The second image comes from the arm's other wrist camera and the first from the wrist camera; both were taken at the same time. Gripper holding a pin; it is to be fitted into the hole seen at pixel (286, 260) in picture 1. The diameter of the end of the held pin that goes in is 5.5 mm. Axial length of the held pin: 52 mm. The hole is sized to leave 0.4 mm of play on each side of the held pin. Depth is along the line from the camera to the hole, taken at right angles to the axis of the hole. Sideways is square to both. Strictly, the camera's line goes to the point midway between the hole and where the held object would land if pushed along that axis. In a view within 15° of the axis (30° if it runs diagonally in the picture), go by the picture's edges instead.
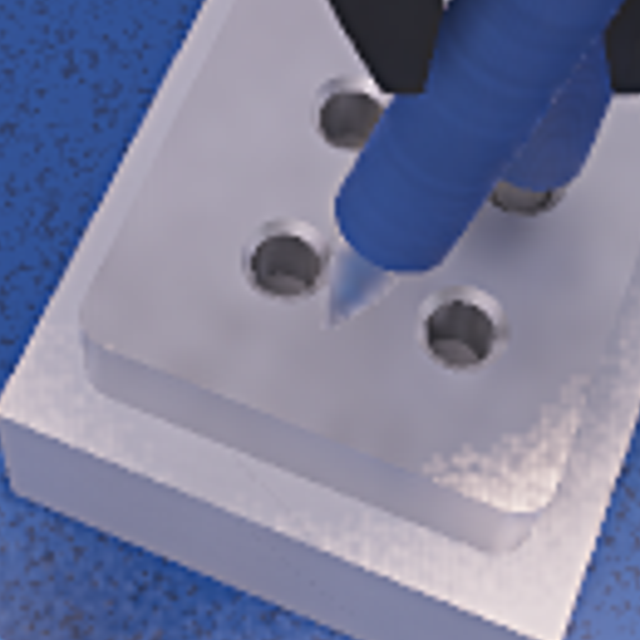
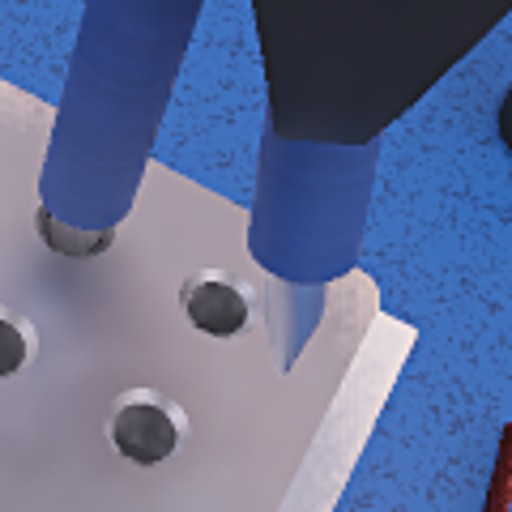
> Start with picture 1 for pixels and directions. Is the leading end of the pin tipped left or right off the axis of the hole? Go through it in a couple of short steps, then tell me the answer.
Leading end at (326, 326)
30 mm back along its center line: (467, 105)
If it were straight, that would be at (358, 149)
The difference has a component of 103.0 px right
At about 14.43 px/mm, that's 103.0 / 14.43 = 7.1 mm
Its top leans asin(7.1 / 30) = 14° that way, so its leading end points left
So: Left
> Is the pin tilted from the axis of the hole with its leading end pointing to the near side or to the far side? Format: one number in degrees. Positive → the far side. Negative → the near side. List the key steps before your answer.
Leading end at (326, 326)
30 mm back along its center line: (467, 105)
If it were straight, that would be at (358, 149)
The difference has a component of 69.4 px to the far side
At about 12.36 px/mm, that's 69.4 / 12.36 = 5.6 mm
Its top leans asin(5.6 / 30) = 11° that way, so its leading end points to the near side
So: -11
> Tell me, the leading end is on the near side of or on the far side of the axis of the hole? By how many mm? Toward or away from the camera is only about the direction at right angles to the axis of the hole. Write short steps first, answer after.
Picture 1: leading end at (326, 326), hole at (286, 260)
Picture 2: leading end at (281, 375), hole at (146, 427)
Let g be the gap along the axis, d the offset away from picture 1's camera, and s the offset to the right in picture 1
s ≈ 4.3 mm
In picture 1 it looks -5.1 mm out along the axis: 0.44 g + 0.9 d - 0.03 s = -5.1
In picture 2 it looks 9.6 mm out along the axis: 0.5 g - 0.14 d + 0.86 s = 9.6
Solving: g = 9.0 mm, d = -9.9 mm
So: Near side, 9.9 mm
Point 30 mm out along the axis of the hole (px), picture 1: (308, 86)
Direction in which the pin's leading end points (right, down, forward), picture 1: [-0.27, 0.57, 0.78]
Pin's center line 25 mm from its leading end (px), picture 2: (317, 159)
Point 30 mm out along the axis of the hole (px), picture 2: (223, 257)
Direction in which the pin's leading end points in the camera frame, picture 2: [-0.03, 0.79, 0.62]
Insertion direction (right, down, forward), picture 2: [-0.15, 0.58, 0.80]
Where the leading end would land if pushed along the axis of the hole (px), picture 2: (255, 420)
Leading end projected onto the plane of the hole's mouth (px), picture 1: (319, 369)
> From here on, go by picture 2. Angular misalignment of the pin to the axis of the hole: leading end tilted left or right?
Right
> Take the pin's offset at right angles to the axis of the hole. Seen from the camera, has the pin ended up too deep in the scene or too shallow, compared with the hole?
Too deep
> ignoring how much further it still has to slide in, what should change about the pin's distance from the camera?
make it closer
